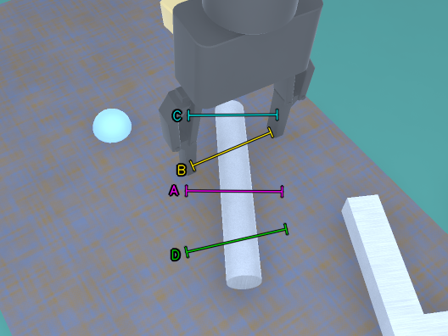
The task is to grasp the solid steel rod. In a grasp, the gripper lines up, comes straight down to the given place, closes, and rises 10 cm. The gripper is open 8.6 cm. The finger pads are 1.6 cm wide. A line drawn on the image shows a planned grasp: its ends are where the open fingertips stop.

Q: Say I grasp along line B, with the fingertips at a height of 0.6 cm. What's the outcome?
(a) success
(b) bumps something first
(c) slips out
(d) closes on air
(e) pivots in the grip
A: e
